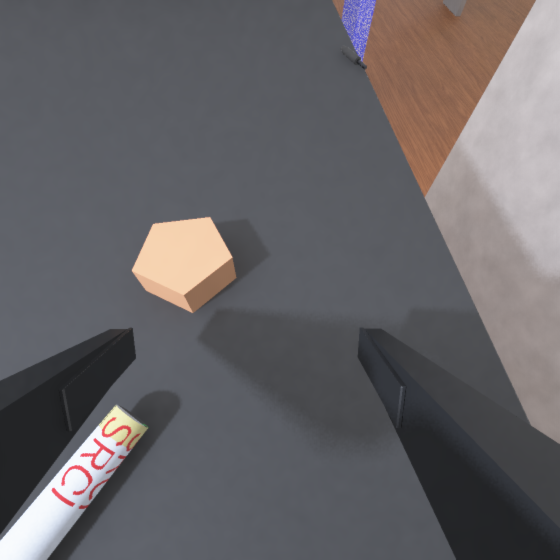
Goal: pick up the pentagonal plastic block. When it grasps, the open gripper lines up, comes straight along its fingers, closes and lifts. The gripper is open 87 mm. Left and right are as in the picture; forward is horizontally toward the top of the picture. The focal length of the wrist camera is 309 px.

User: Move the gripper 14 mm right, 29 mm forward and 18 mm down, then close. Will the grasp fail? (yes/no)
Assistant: yes

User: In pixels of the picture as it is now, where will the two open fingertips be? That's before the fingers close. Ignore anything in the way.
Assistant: (191, 297) and (369, 297)

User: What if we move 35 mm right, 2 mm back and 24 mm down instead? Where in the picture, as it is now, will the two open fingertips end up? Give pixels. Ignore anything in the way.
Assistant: (231, 366) and (421, 365)

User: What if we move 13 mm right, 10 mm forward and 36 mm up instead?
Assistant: (140, 271) and (422, 271)

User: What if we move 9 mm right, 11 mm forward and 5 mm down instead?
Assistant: (166, 320) and (372, 320)

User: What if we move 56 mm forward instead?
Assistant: (163, 231) and (343, 232)
